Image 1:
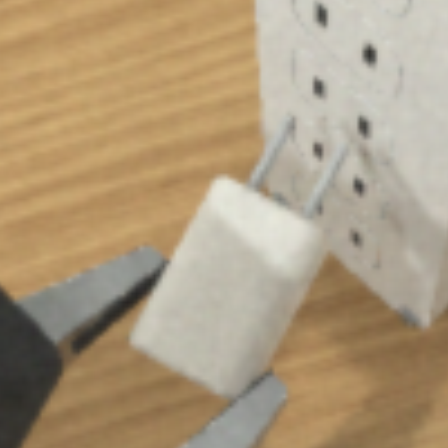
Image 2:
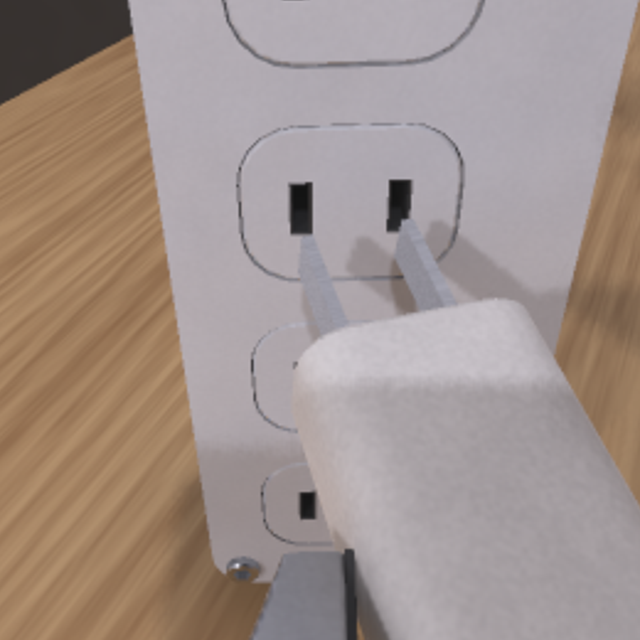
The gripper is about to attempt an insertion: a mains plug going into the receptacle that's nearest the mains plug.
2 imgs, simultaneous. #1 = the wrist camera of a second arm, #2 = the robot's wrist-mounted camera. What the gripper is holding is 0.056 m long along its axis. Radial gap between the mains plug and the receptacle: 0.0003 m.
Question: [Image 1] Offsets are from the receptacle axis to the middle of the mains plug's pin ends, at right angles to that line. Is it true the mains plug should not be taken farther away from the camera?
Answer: Yes
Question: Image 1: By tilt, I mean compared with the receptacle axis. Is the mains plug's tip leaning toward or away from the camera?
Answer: It's leaning toward the camera.
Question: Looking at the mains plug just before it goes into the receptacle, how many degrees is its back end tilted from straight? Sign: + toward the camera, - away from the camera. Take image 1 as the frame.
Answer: -10°
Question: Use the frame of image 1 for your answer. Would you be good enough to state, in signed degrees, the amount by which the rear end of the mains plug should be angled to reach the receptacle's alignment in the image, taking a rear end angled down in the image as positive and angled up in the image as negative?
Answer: -18°
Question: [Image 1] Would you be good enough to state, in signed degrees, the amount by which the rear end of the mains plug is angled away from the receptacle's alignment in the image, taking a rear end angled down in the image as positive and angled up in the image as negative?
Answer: +18°
